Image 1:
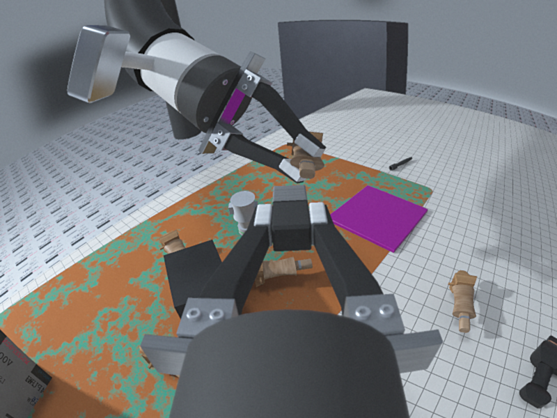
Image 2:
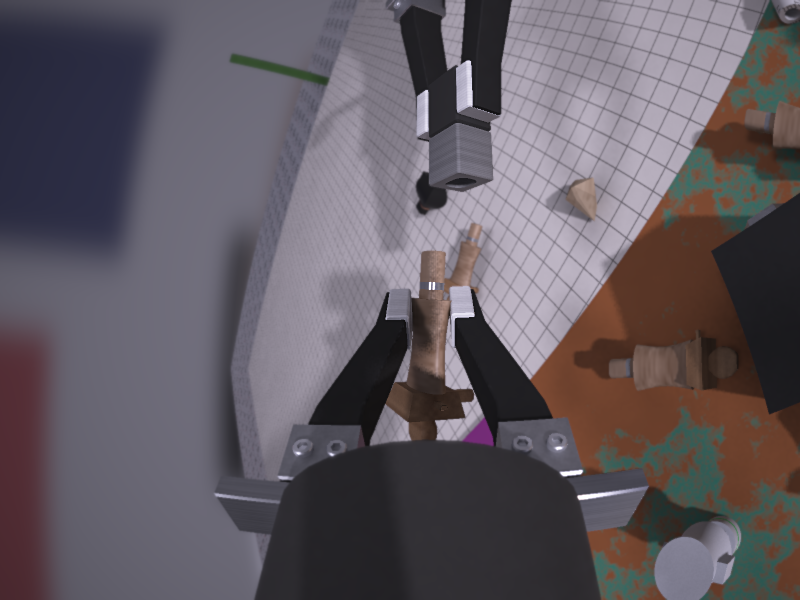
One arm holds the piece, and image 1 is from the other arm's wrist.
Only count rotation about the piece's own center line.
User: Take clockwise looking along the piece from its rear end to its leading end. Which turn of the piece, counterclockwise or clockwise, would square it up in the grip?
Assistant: Counterclockwise

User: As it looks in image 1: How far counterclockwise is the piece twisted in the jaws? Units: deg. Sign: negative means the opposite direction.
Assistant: 25.5
